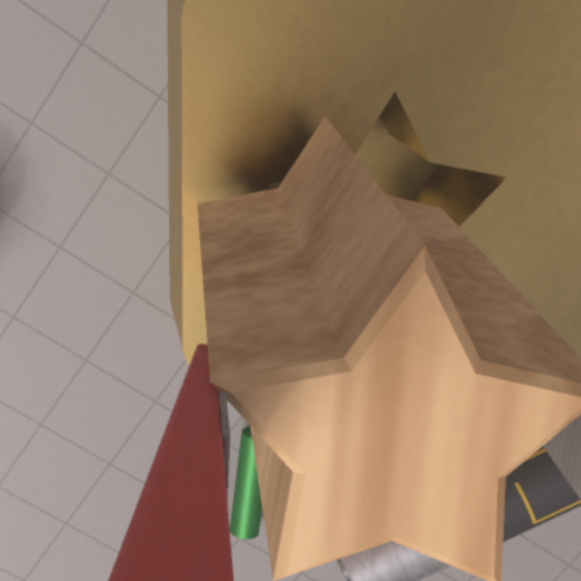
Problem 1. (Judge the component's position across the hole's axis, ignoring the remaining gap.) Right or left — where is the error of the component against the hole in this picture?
Left

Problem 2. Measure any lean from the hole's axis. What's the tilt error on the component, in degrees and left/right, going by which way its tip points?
5° right

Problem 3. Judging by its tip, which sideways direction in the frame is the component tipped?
Right

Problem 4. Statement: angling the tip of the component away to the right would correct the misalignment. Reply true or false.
false

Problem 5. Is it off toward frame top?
No

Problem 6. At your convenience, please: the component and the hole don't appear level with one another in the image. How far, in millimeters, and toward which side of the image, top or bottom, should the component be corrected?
Toward the top, 1 mm

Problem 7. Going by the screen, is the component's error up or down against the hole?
The error is down on the screen.

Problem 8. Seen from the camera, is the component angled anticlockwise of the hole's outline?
No

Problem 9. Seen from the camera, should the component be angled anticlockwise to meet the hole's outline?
Yes
